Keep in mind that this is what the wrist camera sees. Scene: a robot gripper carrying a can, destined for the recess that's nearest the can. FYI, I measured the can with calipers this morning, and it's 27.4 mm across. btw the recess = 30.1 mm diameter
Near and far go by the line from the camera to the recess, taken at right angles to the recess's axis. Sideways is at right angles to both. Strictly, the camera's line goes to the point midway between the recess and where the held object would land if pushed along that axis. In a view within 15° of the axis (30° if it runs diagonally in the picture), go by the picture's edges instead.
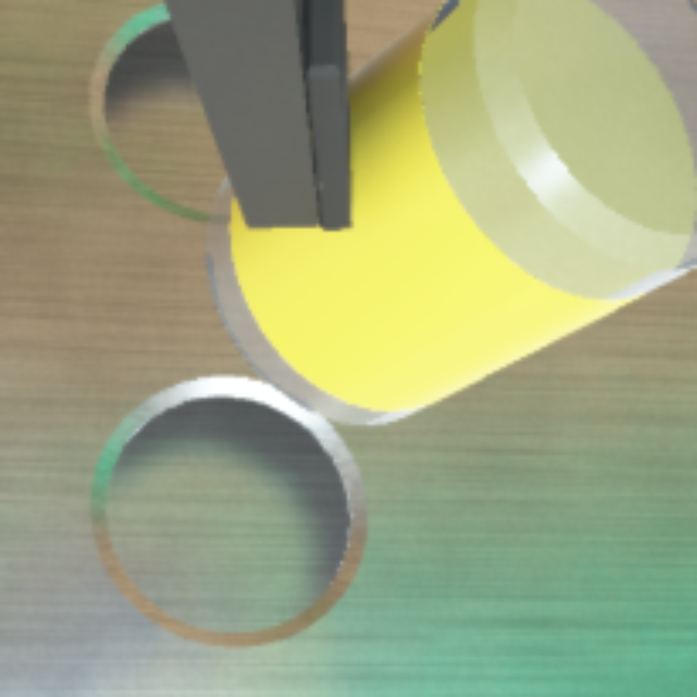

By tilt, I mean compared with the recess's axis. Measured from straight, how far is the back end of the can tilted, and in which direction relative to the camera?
10°, away from the camera

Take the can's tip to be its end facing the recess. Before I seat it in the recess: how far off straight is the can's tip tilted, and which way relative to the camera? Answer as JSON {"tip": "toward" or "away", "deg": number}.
{"tip": "toward", "deg": 10}

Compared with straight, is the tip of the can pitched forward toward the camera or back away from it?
The tip is pitched forward toward the camera.

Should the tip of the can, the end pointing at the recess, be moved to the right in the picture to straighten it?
Yes

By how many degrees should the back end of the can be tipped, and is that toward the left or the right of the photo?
18°, toward the left.

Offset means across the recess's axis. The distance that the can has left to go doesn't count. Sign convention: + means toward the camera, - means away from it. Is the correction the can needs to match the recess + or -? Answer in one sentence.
The correction is +.

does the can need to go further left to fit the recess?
no

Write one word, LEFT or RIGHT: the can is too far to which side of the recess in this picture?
LEFT

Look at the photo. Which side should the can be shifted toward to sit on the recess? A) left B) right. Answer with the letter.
B
